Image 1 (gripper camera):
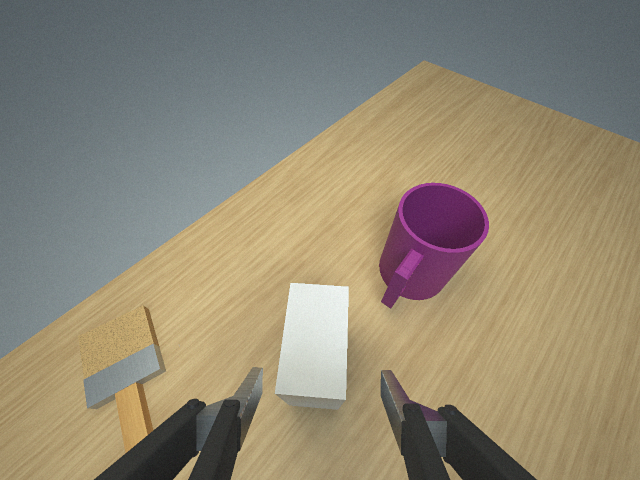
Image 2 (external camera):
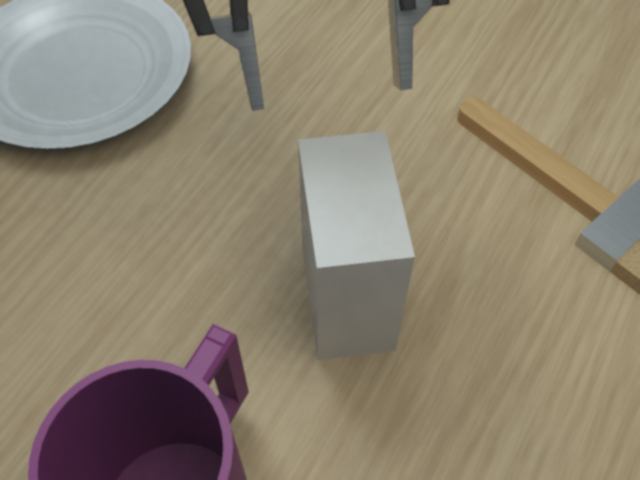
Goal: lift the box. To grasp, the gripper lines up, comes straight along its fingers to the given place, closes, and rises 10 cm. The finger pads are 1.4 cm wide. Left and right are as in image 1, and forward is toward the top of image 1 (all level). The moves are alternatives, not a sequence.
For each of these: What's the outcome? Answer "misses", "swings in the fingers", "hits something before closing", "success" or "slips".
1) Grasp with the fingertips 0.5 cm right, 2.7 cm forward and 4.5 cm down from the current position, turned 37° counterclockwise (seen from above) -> hits something before closing
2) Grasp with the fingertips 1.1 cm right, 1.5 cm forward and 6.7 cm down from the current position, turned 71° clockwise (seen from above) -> hits something before closing
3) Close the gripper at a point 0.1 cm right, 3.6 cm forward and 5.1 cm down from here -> success
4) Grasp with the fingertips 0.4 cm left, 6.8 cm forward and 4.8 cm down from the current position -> success
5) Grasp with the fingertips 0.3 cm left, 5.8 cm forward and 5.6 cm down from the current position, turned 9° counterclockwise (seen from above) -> success
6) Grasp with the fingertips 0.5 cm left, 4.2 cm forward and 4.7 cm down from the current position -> success
